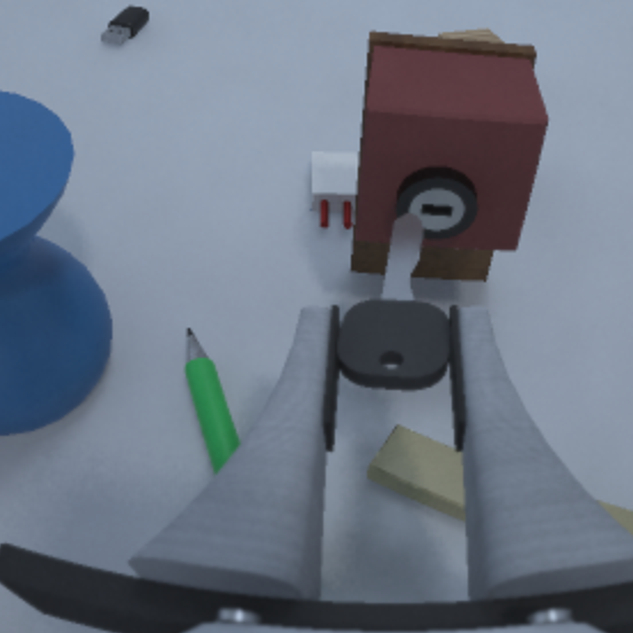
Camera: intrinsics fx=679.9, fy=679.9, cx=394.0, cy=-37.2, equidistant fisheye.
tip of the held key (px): (410, 218)
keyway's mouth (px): (436, 210)
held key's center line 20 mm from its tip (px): (403, 277)
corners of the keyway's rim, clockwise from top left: (422, 203), (453, 205), (451, 216), (420, 214)
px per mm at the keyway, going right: 4.3
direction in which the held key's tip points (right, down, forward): [0.09, -0.26, 0.96]
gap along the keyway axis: 8 mm
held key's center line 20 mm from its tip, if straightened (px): (409, 282)
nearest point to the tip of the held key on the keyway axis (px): (437, 232)
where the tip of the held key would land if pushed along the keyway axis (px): (411, 196)
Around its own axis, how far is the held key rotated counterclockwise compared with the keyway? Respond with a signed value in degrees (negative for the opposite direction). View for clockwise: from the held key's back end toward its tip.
+5
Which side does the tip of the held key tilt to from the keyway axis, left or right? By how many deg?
3 degrees right
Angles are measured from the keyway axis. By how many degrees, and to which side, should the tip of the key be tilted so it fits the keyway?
3° to the left
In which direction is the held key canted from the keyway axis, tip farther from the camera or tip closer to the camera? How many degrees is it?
4 degrees farther
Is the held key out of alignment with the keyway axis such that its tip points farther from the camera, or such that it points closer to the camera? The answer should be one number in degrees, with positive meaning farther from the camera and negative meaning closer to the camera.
+4
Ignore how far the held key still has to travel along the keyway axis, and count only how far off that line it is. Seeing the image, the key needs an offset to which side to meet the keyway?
The right
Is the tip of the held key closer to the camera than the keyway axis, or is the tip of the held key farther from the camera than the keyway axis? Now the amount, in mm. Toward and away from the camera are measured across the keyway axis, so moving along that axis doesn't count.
4 mm closer
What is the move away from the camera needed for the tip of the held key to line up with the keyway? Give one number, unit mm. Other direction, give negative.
+4
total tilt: 6 degrees
